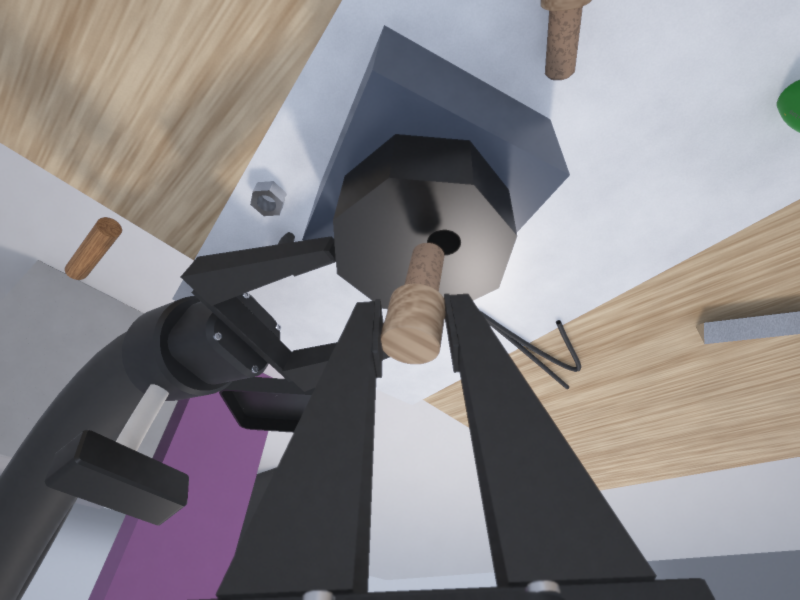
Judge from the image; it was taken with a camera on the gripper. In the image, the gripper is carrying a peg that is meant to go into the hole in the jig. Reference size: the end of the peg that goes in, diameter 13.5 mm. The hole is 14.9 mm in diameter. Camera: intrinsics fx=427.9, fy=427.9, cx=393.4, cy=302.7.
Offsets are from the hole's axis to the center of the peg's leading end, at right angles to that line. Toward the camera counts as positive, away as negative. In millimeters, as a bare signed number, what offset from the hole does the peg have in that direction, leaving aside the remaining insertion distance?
1.4

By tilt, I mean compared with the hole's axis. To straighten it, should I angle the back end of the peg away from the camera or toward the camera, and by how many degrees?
Away from the camera, 3 degrees

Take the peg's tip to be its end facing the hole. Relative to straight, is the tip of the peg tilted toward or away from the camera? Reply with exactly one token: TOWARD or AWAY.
AWAY

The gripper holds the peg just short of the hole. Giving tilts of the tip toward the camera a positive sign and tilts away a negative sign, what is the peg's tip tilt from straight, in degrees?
-3°

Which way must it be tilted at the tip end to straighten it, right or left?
left

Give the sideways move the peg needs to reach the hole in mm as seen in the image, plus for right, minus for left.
+6.4 mm
